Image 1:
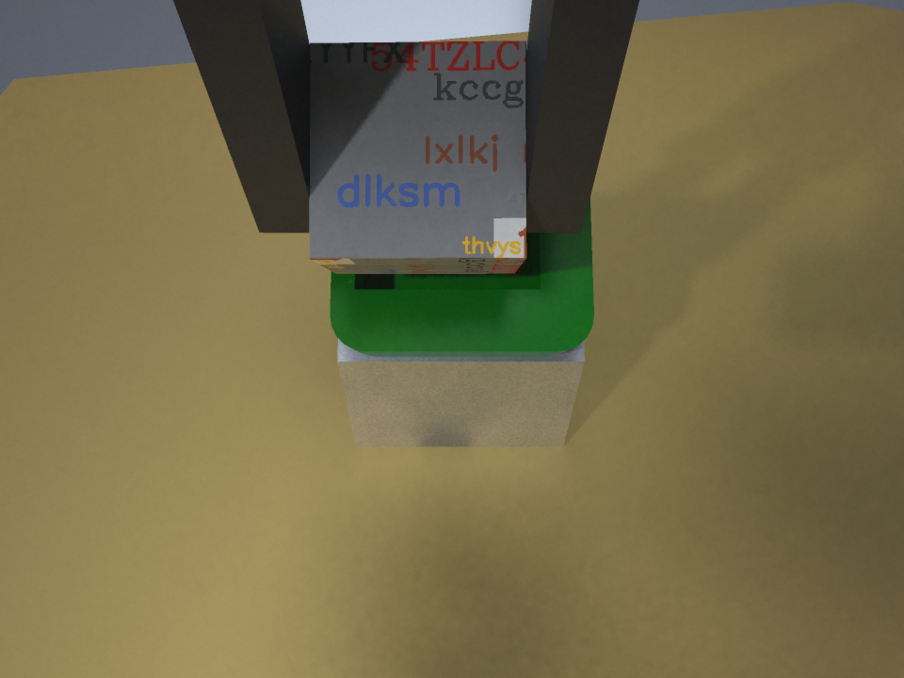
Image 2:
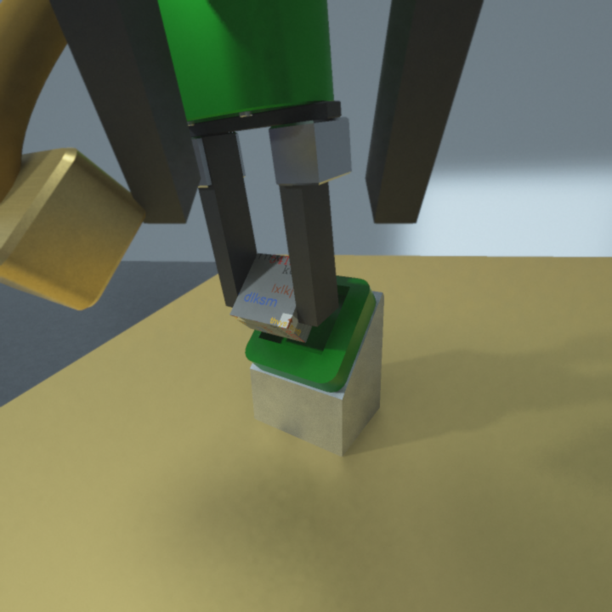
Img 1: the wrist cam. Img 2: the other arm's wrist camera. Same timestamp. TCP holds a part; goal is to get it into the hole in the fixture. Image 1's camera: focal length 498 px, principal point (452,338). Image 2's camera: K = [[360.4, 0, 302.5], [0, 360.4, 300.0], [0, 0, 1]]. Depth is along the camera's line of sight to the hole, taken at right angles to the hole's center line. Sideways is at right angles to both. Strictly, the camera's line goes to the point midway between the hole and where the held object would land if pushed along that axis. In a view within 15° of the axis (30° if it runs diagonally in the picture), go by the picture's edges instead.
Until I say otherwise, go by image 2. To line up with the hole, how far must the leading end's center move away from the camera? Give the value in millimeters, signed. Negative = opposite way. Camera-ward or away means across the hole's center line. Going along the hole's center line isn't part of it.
-4.0
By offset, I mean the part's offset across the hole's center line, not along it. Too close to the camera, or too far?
Too far.
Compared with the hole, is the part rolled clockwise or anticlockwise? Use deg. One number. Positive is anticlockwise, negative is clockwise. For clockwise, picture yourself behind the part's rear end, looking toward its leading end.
0
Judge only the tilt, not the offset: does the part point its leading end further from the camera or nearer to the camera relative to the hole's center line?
Further
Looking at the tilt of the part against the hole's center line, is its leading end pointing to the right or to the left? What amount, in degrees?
Right, 6 degrees
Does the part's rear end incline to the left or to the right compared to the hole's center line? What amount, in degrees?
Left, 6 degrees
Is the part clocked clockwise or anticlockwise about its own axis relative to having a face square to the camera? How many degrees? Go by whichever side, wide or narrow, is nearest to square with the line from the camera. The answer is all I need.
Anticlockwise, 25 degrees
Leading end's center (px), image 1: (425,185)
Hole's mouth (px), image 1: (447,200)
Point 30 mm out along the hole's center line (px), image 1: (446,138)
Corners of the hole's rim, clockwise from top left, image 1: (358,114), (537,114), (540,289), (354,289)
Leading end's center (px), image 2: (289,303)
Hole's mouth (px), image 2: (303,312)
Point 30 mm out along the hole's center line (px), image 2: (282,285)
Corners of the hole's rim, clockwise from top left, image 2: (288,277), (350,286), (321,355), (258,337)
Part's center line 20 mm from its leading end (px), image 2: (272,288)
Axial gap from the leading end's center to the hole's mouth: 10.0 mm
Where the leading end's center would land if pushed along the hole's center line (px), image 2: (296,312)
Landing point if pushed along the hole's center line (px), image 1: (427,202)
